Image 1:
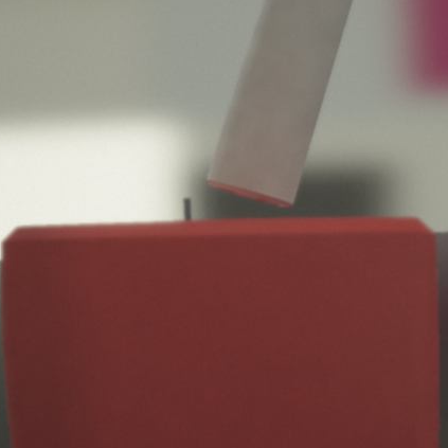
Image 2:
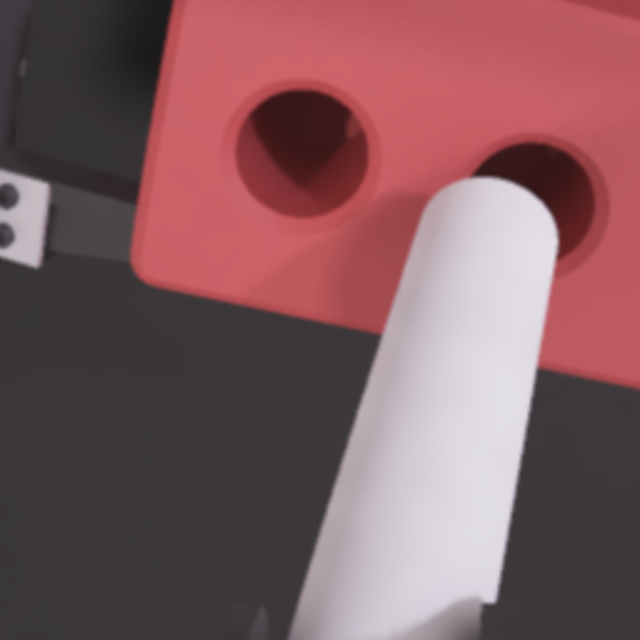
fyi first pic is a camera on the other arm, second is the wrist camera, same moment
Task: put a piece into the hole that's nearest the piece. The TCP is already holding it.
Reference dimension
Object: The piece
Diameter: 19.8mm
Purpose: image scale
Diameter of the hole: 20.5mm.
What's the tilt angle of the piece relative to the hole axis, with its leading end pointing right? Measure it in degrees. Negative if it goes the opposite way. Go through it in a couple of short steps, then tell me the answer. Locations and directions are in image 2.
Leading end at (489,232)
50 mm back along its center line: (427,484)
If it were straight, that would be at (514,395)
The difference has a component of 107.2 px left
At about 9.05 px/mm, that's 107.2 / 9.05 = 11.8 mm
Its tail end leans asin(11.8 / 50) = 14° that way, so its leading end points right
So: +14

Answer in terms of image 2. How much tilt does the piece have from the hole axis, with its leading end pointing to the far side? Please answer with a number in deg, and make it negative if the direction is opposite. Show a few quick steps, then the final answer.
Leading end at (489,232)
50 mm back along its center line: (427,484)
If it were straight, that would be at (514,395)
The difference has a component of 82.0 px to the far side
At about 7.92 px/mm, that's 82.0 / 7.92 = 10.4 mm
Its tail end leans asin(10.4 / 50) = 12° that way, so its leading end points to the near side
So: -12

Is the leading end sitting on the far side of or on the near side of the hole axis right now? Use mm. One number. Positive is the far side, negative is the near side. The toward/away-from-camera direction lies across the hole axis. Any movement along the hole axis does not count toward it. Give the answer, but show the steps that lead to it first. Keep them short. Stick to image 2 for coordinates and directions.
Image 2: leading end at (489,232), hole at (530,210)
Image 1: leading end at (248,196), hole at (244,249)
Let g be the gap along the axis, d the offset away from image 2's camera, and s the offset to the right in image 2
s ≈ -6.6 mm
In image 2 it looks 1.7 mm out along the axis: 0.34 g + 0.94 d + 0.05 s = 1.7
In image 1 it looks 11.6 mm out along the axis: 1.0 g - 0.03 d - 0.06 s = 11.6
Solving: g = 11.1 mm, d = -1.9 mm
So: -1.9

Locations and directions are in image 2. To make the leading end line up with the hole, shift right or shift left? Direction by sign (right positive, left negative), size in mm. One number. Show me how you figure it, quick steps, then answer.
Leading end at (489,232), hole at (530,210)
Gap along the axis ≈ 11.1 mm
Pushed straight in, it lands at (485,207)
Its miss has a component of 43.7 px left
Scale that way ≈ 6.58 px/mm
Offset = 43.7 / 6.58 = 6.6 mm
So: +6.6

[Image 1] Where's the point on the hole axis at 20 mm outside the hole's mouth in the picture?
(243,164)

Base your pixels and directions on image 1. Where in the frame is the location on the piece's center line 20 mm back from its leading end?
(274,110)

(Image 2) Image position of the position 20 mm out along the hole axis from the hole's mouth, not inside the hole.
(542,258)

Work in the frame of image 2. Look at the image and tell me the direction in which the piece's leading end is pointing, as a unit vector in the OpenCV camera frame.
[0.12, -0.64, 0.76]

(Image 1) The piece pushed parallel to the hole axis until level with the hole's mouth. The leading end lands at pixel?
(249,247)

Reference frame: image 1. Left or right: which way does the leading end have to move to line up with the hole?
left

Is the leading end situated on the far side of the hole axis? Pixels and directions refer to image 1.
no

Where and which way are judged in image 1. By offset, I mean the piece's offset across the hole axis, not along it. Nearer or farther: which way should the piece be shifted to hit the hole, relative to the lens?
Farther
